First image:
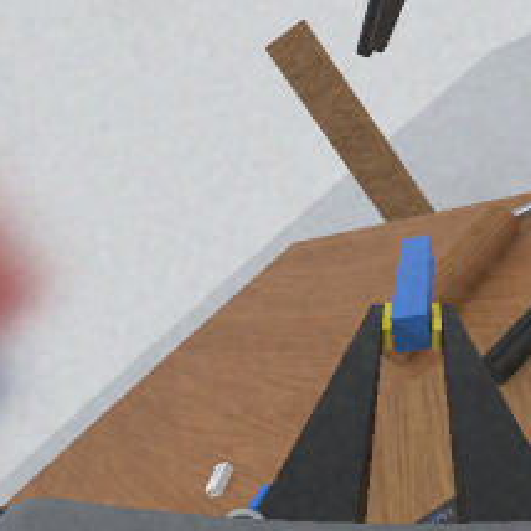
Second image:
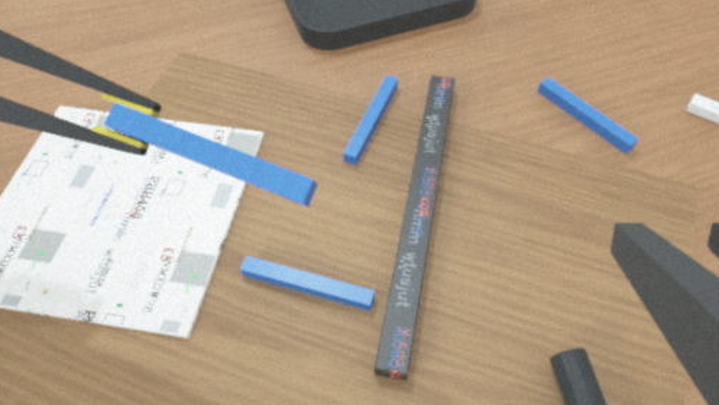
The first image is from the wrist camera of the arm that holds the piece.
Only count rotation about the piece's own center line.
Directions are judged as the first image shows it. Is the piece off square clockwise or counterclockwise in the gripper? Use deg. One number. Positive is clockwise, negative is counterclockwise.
-9.7
